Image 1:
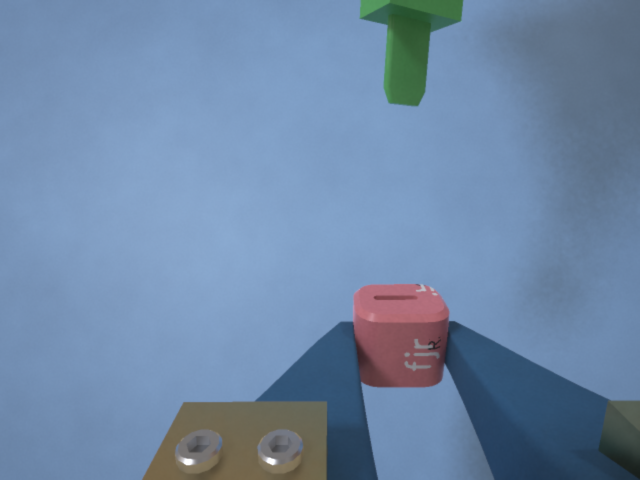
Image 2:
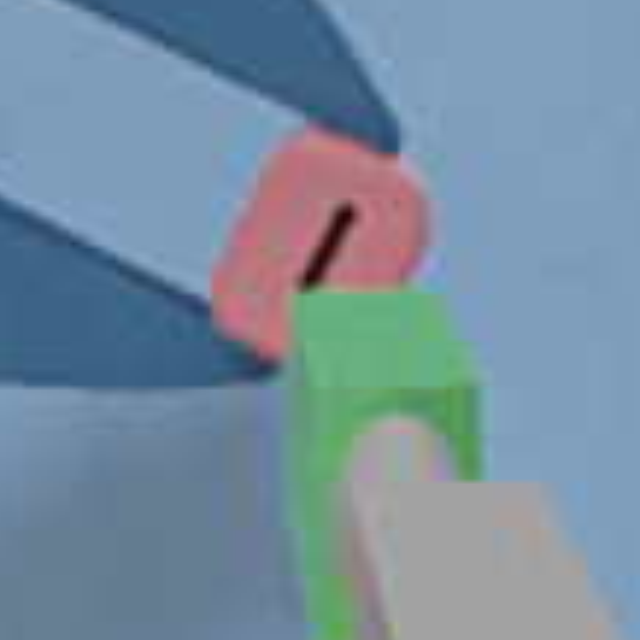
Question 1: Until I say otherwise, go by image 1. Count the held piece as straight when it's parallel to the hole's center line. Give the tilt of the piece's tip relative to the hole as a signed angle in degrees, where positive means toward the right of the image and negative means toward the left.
-2°
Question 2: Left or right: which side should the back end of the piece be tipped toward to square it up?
Left
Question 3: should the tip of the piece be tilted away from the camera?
yes
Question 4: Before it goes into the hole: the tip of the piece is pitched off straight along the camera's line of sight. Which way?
Toward the lens
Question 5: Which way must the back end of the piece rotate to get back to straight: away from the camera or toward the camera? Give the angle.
Toward the camera, 9°
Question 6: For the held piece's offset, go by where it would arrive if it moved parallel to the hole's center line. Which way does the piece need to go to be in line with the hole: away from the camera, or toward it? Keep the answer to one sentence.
It needs to go toward the camera.
